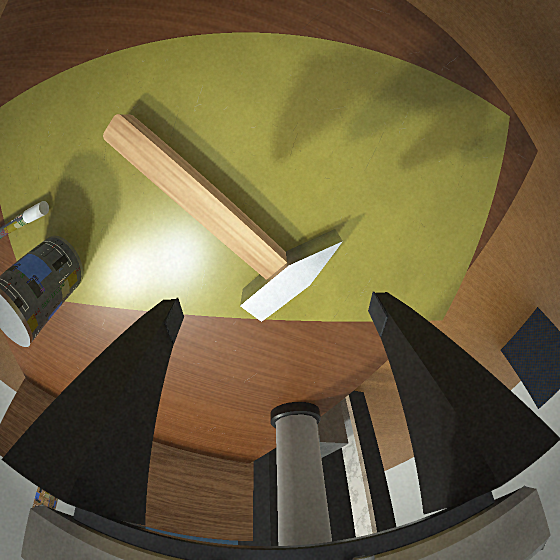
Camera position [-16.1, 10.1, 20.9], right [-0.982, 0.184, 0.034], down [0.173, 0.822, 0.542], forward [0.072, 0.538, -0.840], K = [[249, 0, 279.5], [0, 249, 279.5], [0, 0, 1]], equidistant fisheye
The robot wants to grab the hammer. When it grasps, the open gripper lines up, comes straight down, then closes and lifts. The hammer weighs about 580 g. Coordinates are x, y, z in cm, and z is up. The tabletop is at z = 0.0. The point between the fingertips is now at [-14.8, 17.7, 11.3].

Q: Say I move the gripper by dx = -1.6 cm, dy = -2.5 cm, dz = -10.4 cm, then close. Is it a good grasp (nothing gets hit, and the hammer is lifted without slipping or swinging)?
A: No.

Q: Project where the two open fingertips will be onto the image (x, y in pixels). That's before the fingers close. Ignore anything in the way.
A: [227, 200] and [345, 198]

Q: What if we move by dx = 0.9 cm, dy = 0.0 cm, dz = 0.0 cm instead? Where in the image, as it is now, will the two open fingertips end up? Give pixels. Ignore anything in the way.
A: [166, 309] and [353, 304]

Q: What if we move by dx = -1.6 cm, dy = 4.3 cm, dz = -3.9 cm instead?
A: [239, 315] and [371, 309]

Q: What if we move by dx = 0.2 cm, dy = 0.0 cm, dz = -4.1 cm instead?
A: [197, 268] and [347, 263]

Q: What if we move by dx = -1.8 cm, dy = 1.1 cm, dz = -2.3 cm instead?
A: [226, 293] and [384, 287]

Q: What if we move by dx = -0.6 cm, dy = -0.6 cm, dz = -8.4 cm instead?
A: [217, 231] and [342, 228]

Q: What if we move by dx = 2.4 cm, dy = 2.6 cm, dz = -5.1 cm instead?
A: [186, 296] and [315, 292]

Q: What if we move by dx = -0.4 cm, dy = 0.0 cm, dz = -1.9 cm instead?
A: [196, 285] and [365, 279]

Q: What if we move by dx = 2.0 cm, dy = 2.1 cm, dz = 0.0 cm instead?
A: [167, 339] and [335, 336]
